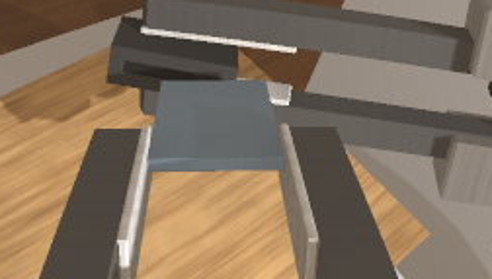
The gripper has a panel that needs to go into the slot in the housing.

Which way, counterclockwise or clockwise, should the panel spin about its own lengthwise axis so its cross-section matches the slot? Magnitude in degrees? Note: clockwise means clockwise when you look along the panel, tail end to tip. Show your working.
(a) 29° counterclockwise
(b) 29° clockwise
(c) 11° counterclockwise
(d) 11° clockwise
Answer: Across its tip, its midline runs from [161, 86] to [265, 85]
Matched to the slot, that would run from [162, 76] to [264, 94]
So it's rolled about 11° counterclockwise
Final answer: d
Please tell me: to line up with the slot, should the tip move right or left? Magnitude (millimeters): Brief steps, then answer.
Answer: Tip at [213, 85], slot at [171, 75]
Gap along the axis ≈ 12.0 mm
Pushed straight in, it lands at [214, 66]
Its miss has a component of 41.7 px right
Scale that way ≈ 3.68 px/mm
Offset = 41.7 / 3.68 = 11.3 mm
Final answer: 11.3 mm left
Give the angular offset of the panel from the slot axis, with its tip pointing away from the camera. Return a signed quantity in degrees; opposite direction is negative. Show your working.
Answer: Tip at [213, 85]
30 mm back along its center line: [214, 132]
If it were straight, that would be at [212, 145]
The difference has a component of 13.4 px towards the camera
At about 4.02 px/mm, that's 13.4 / 4.02 = 3.3 mm
Its tail end leans asin(3.3 / 30) = 6° that way, so its tip points away from the camera
Final answer: 6
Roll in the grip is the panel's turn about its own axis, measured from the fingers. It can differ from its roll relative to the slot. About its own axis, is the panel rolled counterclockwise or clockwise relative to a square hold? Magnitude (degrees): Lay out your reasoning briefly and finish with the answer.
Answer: Across its tip, its midline runs from [161, 86] to [265, 85]
Square in the fingers, that would run from [161, 86] to [265, 85]
So it's rolled about 0°
Final answer: 0°
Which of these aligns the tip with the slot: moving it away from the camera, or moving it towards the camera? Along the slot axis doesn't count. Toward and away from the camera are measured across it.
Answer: Away
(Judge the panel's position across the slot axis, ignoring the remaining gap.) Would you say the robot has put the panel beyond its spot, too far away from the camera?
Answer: No
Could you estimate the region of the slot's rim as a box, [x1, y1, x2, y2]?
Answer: [121, 61, 221, 89]
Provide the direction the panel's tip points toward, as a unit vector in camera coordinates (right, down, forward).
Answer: [0.03, -0.38, 0.92]
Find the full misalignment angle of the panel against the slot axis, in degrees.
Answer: 6
